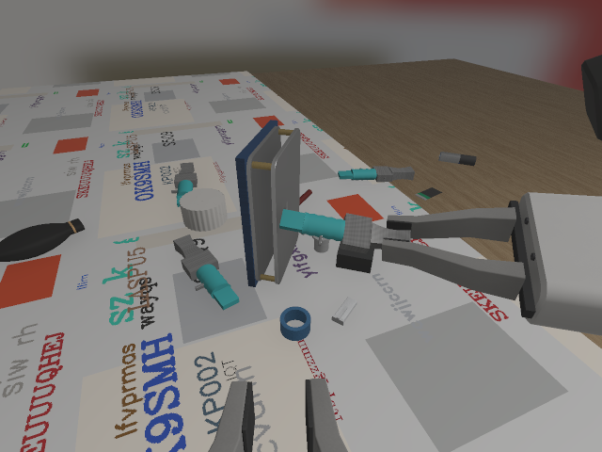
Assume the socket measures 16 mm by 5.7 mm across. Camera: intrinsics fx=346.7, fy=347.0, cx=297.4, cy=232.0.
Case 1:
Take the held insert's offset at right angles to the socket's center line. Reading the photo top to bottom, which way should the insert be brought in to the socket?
Toward the top

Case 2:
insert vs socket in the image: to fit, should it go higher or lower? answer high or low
high

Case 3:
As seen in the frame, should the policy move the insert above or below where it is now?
Above

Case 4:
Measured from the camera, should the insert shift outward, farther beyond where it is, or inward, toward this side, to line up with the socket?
Outward

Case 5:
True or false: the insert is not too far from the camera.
True

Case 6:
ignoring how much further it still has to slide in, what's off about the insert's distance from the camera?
it's too close

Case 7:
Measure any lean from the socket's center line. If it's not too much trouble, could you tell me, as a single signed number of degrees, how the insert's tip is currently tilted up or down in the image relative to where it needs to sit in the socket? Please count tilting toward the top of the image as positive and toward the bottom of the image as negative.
+3°

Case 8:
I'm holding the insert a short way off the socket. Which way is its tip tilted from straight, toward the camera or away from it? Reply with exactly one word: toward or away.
toward
